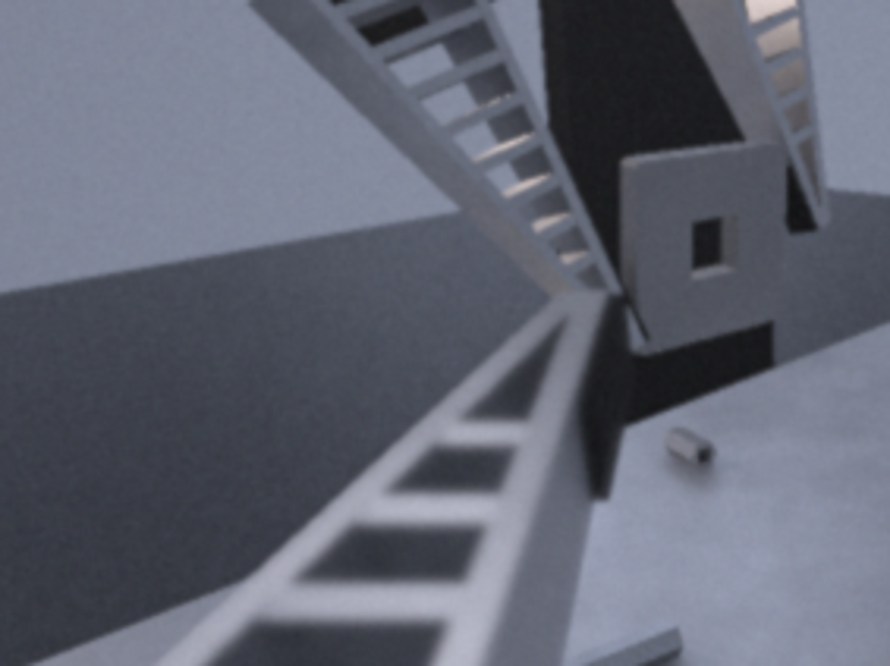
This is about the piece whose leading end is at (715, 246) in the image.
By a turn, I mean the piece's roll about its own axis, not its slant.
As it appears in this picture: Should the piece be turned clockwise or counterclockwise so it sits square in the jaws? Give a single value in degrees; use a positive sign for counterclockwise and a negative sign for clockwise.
18.5
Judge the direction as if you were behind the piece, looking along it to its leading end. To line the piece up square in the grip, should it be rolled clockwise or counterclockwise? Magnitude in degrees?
clockwise, 18.5°
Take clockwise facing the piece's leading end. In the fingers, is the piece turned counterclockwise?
no
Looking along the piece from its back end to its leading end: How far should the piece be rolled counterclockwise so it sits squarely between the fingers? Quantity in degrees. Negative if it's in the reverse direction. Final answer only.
-18.5
